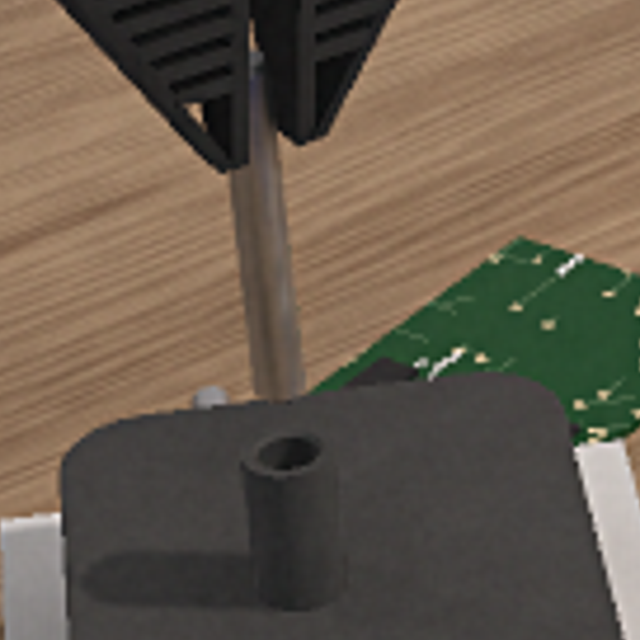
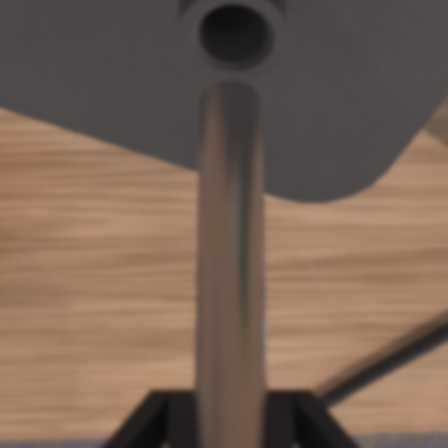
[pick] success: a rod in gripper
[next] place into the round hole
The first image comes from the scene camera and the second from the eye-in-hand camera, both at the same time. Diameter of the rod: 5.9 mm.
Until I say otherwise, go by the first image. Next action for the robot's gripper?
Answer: It's lined up and straight, so push it straight in.
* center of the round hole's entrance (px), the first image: (287, 449)
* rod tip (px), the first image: (280, 392)
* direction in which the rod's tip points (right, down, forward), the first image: [0.07, 0.87, 0.48]
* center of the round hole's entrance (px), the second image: (232, 38)
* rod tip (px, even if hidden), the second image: (230, 99)
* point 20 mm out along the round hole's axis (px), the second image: (233, 196)
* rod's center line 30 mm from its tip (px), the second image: (230, 367)
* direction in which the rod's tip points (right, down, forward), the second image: [0.00, -0.89, 0.47]
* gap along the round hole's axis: 8 mm
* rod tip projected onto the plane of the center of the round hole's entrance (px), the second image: (230, 41)
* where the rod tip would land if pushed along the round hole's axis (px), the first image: (287, 451)
